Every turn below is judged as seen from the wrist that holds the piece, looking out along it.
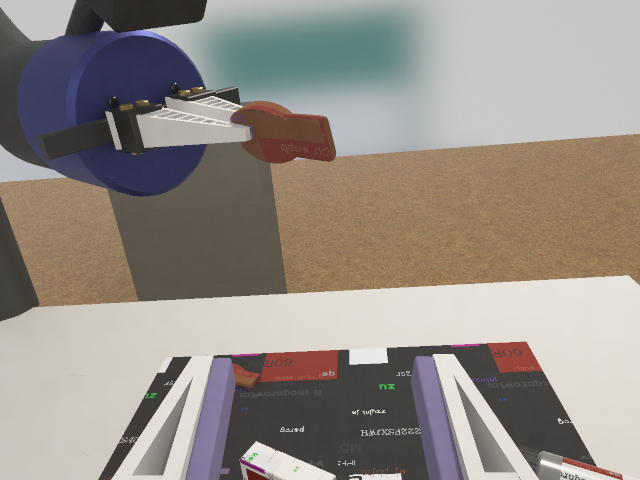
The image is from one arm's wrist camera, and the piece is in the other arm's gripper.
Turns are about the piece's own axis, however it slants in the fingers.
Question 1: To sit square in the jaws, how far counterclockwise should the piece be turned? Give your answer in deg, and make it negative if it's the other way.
+14
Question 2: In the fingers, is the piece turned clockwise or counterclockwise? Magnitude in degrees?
14 degrees clockwise
